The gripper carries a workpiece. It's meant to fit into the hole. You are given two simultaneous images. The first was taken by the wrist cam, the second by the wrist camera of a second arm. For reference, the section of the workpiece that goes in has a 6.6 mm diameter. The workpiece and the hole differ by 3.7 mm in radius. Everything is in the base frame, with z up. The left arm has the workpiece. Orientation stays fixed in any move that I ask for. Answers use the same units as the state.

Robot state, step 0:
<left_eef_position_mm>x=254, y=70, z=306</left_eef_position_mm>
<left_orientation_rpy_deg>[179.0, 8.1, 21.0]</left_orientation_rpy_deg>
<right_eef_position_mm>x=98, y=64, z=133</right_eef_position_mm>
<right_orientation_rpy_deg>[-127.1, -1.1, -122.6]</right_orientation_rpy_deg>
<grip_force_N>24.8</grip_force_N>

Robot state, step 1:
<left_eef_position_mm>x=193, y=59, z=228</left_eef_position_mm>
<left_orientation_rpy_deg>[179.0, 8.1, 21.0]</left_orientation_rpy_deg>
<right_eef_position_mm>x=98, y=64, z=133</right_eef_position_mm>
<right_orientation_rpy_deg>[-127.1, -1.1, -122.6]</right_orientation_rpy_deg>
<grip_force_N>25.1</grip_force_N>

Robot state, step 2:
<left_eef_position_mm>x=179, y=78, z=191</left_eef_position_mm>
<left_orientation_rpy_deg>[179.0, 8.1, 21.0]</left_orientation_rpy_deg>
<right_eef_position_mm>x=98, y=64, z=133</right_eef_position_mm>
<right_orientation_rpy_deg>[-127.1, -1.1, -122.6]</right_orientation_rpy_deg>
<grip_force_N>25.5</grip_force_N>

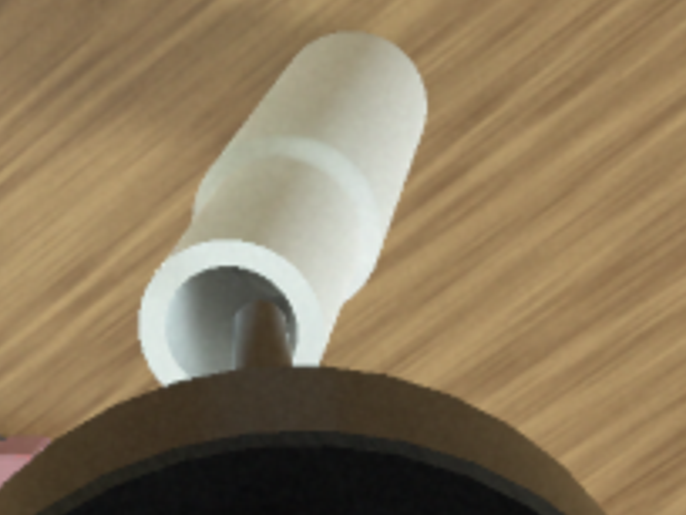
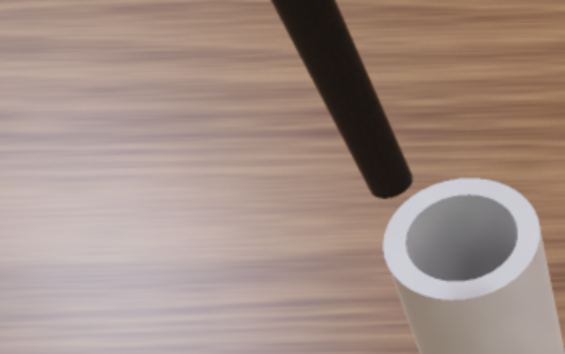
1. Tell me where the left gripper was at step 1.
x=193, y=59, z=228
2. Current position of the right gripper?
x=98, y=64, z=133
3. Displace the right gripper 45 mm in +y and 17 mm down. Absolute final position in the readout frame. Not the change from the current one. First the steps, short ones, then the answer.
Now at x=98, y=64, z=133
Move by x=0, y=45, z=-17
x: 98 + 0 = 98
y: 64 + 45 = 109
z: 133 - 17 = 116
Answer: x=98, y=109, z=116
